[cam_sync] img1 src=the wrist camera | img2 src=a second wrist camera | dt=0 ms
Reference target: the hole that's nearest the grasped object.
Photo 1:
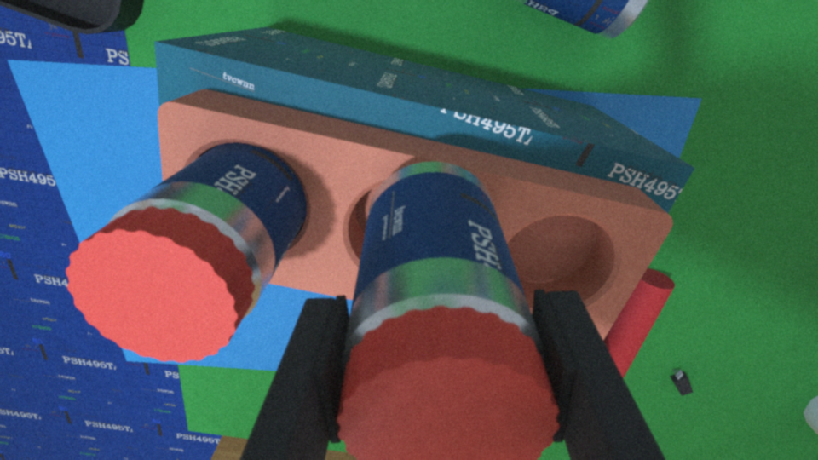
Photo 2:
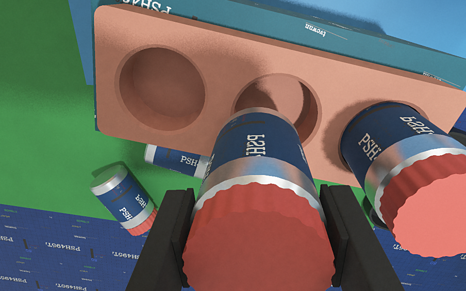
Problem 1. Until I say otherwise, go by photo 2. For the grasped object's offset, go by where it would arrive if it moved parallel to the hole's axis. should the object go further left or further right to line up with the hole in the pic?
further right
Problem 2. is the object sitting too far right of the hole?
no
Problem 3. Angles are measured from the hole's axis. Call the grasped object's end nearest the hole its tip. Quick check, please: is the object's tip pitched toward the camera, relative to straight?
No
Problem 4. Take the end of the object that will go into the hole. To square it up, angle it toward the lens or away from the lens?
Toward the lens
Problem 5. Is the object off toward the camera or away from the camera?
away from the camera
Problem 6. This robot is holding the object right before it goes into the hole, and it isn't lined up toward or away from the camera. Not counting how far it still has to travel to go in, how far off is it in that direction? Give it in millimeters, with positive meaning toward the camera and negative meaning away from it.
-10.6 mm
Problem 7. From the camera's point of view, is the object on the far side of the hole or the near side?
The far side
